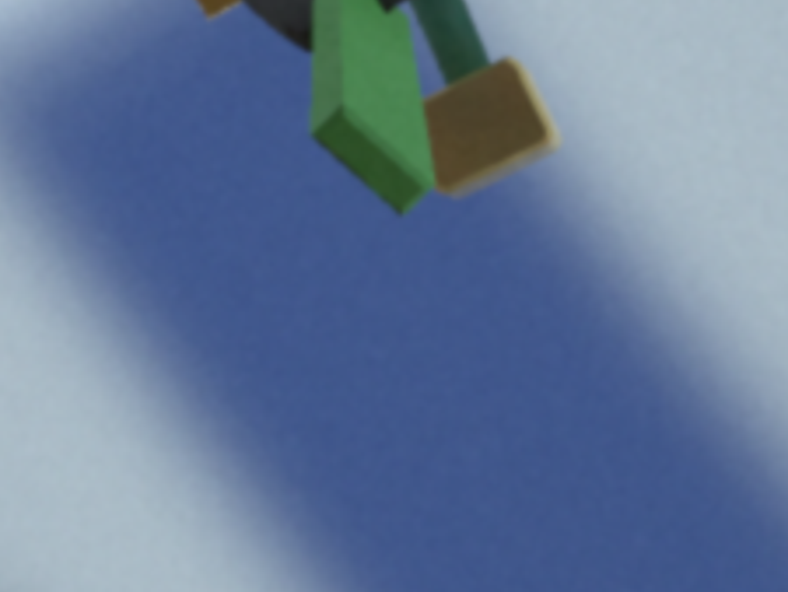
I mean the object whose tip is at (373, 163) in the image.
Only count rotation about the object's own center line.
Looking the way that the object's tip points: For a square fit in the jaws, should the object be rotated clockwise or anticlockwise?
Anticlockwise
